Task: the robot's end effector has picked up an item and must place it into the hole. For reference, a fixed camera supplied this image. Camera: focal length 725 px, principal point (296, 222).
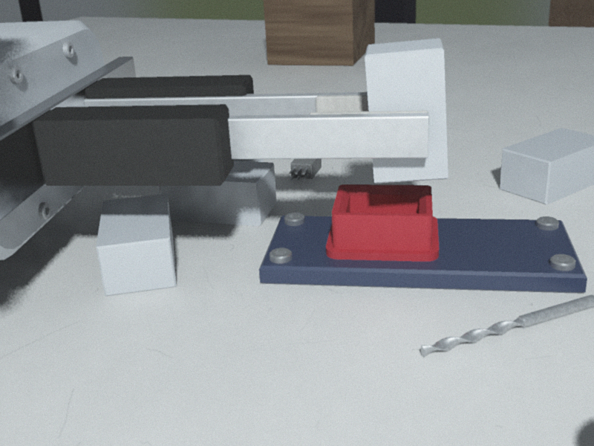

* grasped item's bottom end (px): (410, 172)
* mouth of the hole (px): (383, 199)
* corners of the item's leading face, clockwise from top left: (377, 166), (443, 161), (446, 179), (376, 183)
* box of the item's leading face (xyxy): [376, 161, 446, 183]
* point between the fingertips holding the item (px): (427, 122)
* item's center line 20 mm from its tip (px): (406, 104)
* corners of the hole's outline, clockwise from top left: (349, 188), (419, 189), (419, 210), (344, 209)
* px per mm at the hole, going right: 3.4
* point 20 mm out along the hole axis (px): (383, 133)
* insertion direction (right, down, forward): [0.05, 0.91, 0.41]
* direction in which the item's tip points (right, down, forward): [0.11, 0.91, 0.39]
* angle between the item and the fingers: 86°
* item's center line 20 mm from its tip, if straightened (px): (411, 104)
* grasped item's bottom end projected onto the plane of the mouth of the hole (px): (410, 199)

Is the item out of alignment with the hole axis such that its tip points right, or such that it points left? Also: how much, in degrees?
4° right

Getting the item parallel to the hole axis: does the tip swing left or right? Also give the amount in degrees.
4° left

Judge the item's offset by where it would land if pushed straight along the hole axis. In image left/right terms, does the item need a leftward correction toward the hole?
Yes

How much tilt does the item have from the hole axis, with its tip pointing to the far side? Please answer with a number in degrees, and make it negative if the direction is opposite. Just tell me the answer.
-1
